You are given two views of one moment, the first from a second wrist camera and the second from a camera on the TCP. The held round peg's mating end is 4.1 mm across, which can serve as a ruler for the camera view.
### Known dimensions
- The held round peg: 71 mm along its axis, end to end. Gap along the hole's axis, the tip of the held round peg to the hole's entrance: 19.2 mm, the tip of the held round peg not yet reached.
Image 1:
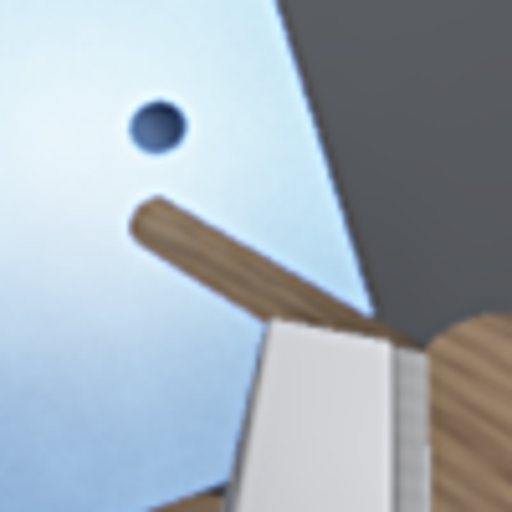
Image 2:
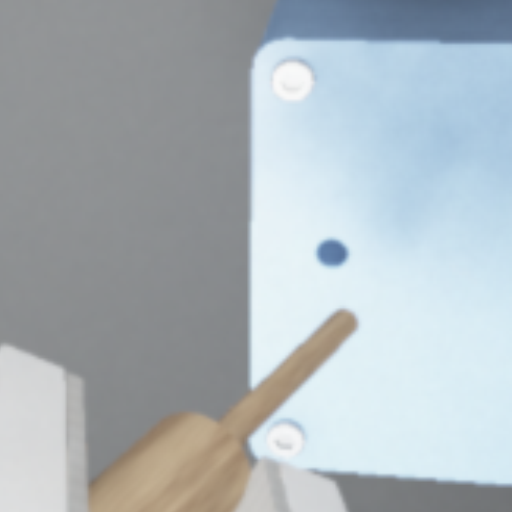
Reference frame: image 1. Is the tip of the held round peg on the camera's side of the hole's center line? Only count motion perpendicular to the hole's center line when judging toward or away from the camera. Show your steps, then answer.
Image 1: tip at (153, 222), hole at (158, 128)
Image 2: tip at (345, 321), hole at (332, 253)
Let g be the gap along the axis, d the offset away from image 1's camera, and s the offset to the right in image 1
s ≈ -2.9 mm
In image 1 it looks 6.1 mm out along the axis: 0.4 g + 0.92 d + 0.01 s = 6.1
In image 2 it looks 8.8 mm out along the axis: 0.4 g - 0.91 d + 0.13 s = 8.8
Solving: g = 19.2 mm, d = -1.7 mm
Final answer: Yes

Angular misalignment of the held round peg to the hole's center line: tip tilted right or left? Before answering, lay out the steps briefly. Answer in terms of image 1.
Tip at (153, 222)
30 mm back along its center line: (371, 353)
If it were straight, that would be at (224, 413)
The difference has a component of 159.4 px right
At about 15.99 px/mm, that's 159.4 / 15.99 = 10.0 mm
Its rear end leans asin(10.0 / 30) = 19° that way, so its tip points left
Final answer: Left

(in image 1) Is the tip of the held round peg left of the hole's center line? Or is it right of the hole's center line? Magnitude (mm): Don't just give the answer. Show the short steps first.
Tip at (153, 222), hole at (158, 128)
Gap along the axis ≈ 19.2 mm
Pushed straight in, it lands at (117, 124)
Its miss has a component of 36.8 px left
Scale that way ≈ 12.91 px/mm
Offset = 36.8 / 12.91 = 2.9 mm
Final answer: Left, 2.9 mm

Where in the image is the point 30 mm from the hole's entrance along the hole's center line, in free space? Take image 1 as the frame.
(223, 288)

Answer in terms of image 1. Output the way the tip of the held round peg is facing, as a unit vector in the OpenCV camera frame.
[-0.53, -0.23, 0.81]

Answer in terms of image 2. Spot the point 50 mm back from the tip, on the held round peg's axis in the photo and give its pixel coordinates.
(166, 496)

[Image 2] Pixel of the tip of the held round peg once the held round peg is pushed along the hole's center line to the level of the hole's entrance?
(352, 263)

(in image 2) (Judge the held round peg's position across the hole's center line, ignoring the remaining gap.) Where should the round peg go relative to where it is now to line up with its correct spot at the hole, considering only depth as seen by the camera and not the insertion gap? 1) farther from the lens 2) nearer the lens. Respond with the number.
2

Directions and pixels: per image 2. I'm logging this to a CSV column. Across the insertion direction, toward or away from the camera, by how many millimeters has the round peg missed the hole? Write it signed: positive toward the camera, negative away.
-1.2
